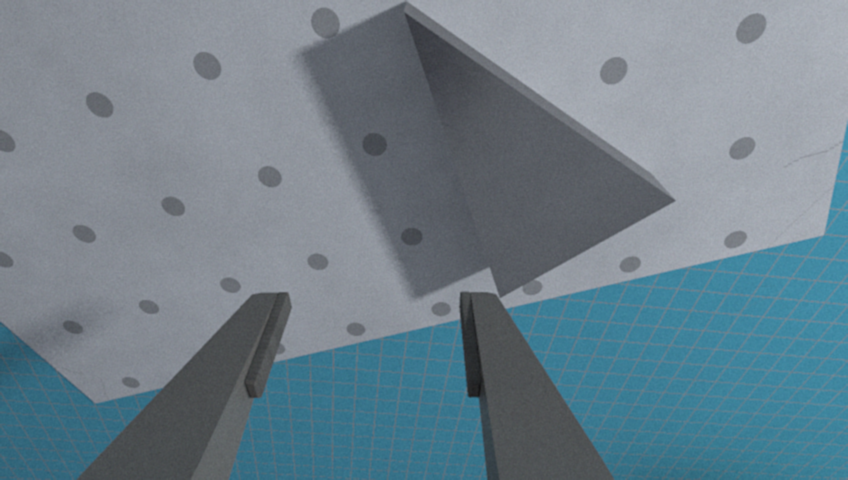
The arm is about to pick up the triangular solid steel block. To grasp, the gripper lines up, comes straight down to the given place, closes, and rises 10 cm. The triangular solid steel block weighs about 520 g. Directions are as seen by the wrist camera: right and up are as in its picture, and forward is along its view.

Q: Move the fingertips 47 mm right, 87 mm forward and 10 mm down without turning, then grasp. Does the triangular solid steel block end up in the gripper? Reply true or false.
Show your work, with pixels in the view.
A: Open fingertips: (472, 295) and (560, 295)
Their height above the table: 12 mm
Way in: clear.
Between the pads: nothing. They close 4 mm to the side of it.
Answer: false
